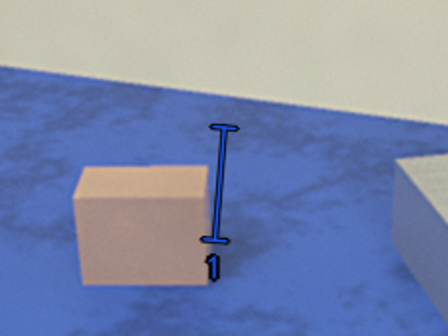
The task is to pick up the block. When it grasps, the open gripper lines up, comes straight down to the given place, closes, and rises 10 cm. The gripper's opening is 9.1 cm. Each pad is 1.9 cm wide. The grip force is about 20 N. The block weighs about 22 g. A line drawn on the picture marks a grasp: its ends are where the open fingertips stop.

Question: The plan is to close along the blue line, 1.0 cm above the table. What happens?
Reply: A finger hits the block on the way in.
